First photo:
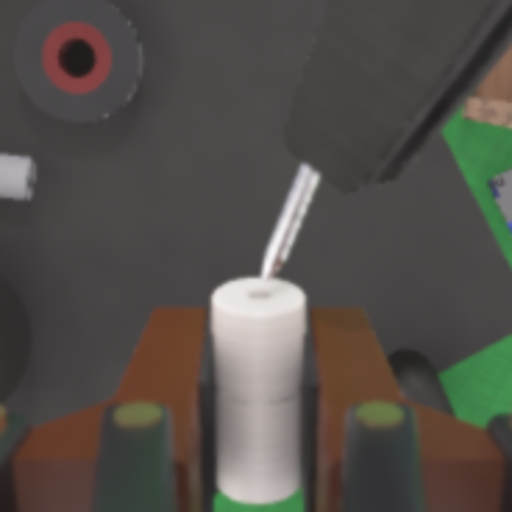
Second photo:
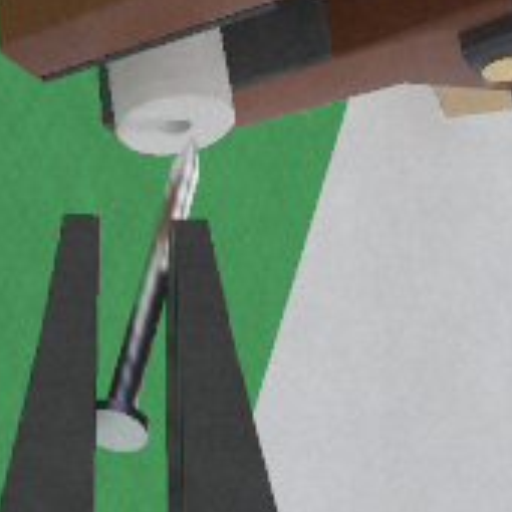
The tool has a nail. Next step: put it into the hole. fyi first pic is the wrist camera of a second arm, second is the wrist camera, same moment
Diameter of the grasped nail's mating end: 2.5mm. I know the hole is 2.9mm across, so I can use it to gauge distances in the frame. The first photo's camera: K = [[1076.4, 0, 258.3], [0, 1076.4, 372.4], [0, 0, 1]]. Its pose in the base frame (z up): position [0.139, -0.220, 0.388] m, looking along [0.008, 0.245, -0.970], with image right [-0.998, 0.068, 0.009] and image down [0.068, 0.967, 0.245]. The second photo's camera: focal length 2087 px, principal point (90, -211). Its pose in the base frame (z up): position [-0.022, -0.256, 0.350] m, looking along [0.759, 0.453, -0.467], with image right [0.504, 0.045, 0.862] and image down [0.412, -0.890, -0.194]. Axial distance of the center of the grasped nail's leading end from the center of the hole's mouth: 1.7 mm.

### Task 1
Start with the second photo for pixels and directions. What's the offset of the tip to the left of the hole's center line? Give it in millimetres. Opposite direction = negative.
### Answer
-1.5

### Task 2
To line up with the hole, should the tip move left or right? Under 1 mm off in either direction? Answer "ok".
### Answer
left

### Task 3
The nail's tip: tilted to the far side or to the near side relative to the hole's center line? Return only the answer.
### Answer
far side

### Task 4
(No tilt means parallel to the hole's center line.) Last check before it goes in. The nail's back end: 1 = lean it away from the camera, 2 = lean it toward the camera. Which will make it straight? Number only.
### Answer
1

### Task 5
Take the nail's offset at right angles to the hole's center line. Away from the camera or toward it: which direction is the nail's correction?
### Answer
Away from the camera.

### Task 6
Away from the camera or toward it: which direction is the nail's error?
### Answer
Toward the camera.

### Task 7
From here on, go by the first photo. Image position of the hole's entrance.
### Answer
(258, 294)

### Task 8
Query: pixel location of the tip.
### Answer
(262, 287)

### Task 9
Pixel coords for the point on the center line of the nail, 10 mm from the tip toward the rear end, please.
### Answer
(295, 207)

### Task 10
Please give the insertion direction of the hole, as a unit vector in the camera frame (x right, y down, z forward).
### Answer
[0.00, 0.89, 0.45]

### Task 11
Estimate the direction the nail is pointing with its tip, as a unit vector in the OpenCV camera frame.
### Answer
[-0.38, 0.89, 0.25]

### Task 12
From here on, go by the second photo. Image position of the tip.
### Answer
(194, 136)

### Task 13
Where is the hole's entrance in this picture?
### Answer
(176, 128)

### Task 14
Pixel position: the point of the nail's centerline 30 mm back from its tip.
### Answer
(117, 415)

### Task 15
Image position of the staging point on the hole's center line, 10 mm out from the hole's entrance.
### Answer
(192, 229)

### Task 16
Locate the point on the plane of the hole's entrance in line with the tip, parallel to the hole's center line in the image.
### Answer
(191, 120)

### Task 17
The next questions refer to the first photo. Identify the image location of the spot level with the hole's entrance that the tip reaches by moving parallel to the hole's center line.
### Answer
(262, 300)
